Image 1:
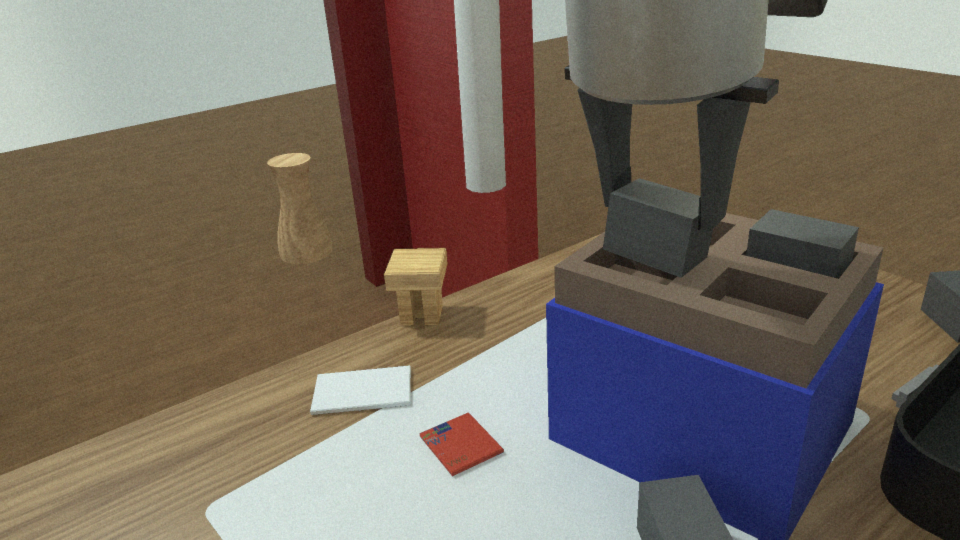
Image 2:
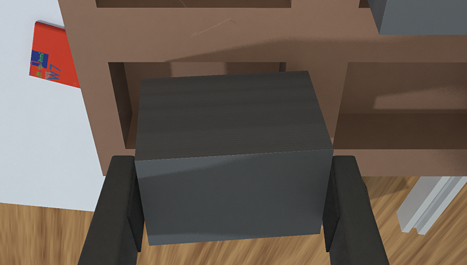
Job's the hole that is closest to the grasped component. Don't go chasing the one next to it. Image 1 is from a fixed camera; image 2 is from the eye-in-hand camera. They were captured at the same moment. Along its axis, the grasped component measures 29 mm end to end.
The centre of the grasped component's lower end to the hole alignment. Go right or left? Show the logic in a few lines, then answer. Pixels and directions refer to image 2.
Leading end at (225, 118), hole at (199, 108)
Gap along the axis ≈ 5.0 mm
Pushed straight in, it lands at (226, 105)
Its miss has a component of 26.2 px right
Scale that way ≈ 3.69 px/mm
Offset = 26.2 / 3.69 = 7.1 mm
So: left
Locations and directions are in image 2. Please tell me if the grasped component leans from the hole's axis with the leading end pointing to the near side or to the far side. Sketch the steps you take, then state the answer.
Leading end at (225, 118)
20 mm back along its center line: (232, 172)
If it were straight, that would be at (225, 176)
The difference has a component of 3.7 px to the near side
At about 2.8 px/mm, that's 3.7 / 2.8 = 1.3 mm
Its back end leans asin(1.3 / 20) = 4° that way, so its leading end points to the far side
So: far side
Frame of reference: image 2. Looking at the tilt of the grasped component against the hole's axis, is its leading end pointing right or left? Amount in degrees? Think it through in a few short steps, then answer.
Leading end at (225, 118)
20 mm back along its center line: (232, 172)
If it were straight, that would be at (225, 176)
The difference has a component of 6.7 px right
At about 4.23 px/mm, that's 6.7 / 4.23 = 1.6 mm
Its back end leans asin(1.6 / 20) = 5° that way, so its leading end points left
So: left, 5°
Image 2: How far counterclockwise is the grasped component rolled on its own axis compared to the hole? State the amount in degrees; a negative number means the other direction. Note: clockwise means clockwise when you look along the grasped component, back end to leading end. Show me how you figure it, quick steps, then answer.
Across its leading end, its midline runs from (147, 122) to (303, 114)
Matched to the hole, that would run from (147, 122) to (303, 114)
So it's rolled about 0°
So: 0
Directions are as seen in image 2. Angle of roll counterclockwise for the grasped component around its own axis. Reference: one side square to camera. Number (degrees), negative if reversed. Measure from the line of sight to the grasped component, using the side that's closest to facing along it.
-4
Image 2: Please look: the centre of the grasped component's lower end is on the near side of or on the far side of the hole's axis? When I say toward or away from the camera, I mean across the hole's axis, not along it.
near side
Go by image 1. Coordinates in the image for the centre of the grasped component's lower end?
(654, 253)
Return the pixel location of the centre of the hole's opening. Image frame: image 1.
(639, 259)
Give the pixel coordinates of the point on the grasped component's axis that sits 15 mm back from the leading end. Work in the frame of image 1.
(659, 224)
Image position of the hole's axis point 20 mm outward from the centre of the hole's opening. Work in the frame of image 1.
(641, 222)
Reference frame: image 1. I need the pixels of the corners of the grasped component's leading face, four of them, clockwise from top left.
(602, 249), (630, 231), (707, 257), (681, 277)
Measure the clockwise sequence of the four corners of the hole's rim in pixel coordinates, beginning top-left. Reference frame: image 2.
(107, 62), (286, 62), (278, 149), (125, 149)
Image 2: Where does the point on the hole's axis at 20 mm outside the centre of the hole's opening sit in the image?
(196, 163)
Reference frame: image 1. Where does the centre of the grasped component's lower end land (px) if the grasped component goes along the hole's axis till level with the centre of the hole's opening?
(654, 262)
